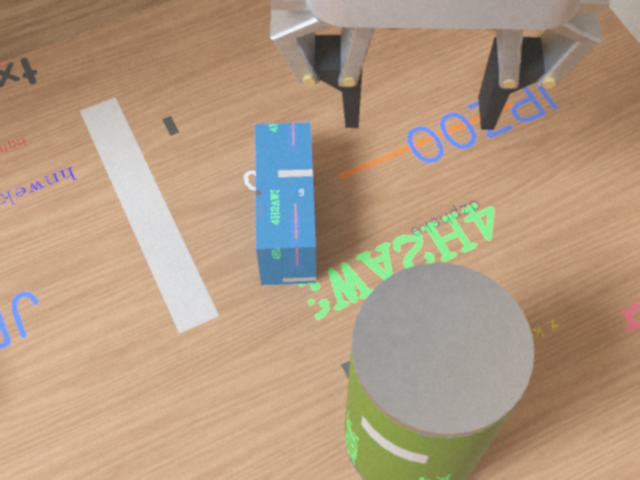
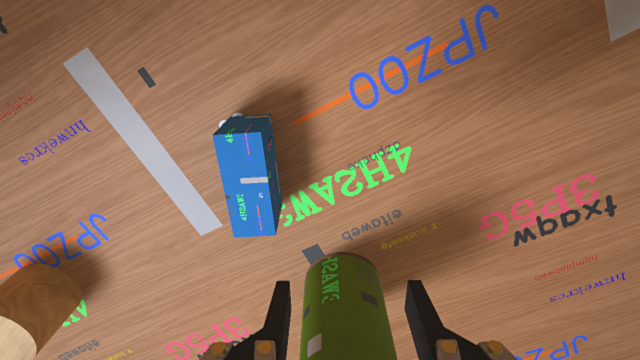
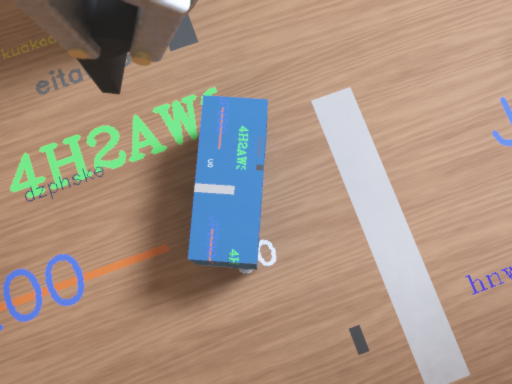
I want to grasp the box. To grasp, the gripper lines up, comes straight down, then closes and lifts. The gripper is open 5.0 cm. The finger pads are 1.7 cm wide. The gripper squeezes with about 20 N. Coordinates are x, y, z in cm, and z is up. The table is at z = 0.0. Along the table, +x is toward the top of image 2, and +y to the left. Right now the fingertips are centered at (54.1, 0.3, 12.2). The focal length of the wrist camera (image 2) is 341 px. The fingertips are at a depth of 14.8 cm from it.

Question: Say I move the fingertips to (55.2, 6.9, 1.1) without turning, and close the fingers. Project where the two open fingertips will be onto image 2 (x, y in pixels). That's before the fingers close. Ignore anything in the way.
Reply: (211, 169) and (280, 169)

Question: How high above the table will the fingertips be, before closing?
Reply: 1.1 cm

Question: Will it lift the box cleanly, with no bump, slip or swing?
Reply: Yes.

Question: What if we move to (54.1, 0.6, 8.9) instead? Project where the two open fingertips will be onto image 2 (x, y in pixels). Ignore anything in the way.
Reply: (290, 248) and (385, 247)

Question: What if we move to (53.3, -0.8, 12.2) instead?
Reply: (316, 310) and (429, 309)

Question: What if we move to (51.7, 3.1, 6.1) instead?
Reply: (256, 253) and (335, 252)

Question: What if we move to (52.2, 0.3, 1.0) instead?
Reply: (304, 205) and (370, 205)

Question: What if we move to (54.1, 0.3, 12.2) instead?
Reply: (290, 296) and (406, 295)

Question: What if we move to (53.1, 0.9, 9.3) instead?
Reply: (285, 268) and (380, 268)
